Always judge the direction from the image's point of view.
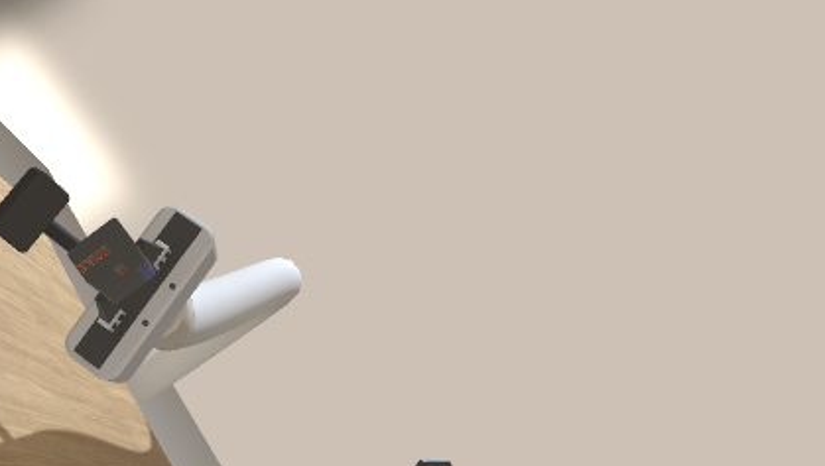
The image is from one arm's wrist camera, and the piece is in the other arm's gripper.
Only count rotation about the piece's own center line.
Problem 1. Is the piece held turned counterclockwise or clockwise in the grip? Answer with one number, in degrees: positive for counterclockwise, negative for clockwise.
-17

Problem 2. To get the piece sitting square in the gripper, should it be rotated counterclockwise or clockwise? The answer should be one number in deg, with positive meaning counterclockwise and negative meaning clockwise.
17
